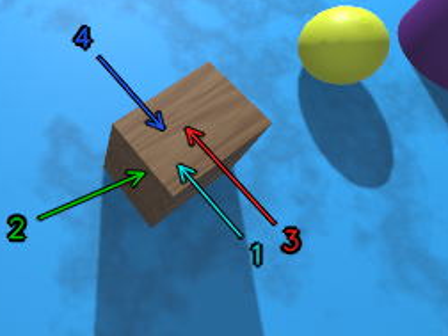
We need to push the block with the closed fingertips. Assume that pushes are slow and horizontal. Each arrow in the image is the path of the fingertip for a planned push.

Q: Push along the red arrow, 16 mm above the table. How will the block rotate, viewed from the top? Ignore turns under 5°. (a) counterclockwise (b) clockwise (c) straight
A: a
